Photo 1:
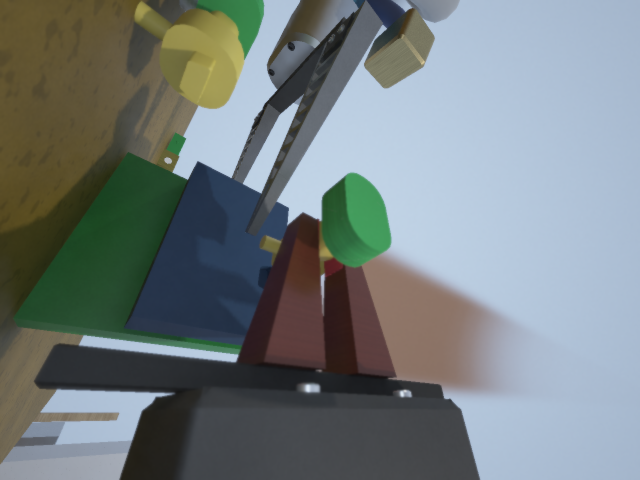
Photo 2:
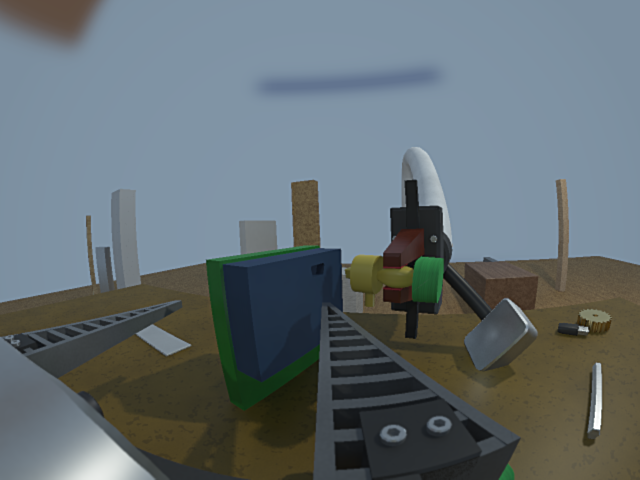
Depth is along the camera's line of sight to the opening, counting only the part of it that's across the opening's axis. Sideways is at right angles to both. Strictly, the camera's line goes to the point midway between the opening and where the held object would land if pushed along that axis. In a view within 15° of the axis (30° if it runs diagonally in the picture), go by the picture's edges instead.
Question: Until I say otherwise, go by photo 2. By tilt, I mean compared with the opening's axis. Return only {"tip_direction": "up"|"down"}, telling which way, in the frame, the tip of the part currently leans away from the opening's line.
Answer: {"tip_direction": "up"}
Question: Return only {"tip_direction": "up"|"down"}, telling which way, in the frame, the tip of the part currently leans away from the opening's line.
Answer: {"tip_direction": "up"}
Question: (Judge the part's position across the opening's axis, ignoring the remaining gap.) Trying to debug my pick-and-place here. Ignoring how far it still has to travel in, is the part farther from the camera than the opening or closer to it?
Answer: Farther
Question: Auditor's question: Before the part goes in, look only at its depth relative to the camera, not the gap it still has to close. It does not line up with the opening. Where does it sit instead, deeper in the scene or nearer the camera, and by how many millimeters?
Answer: Deeper in the scene, 2.7 mm
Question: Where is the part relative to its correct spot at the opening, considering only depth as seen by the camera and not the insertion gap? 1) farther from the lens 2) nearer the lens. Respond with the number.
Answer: 1
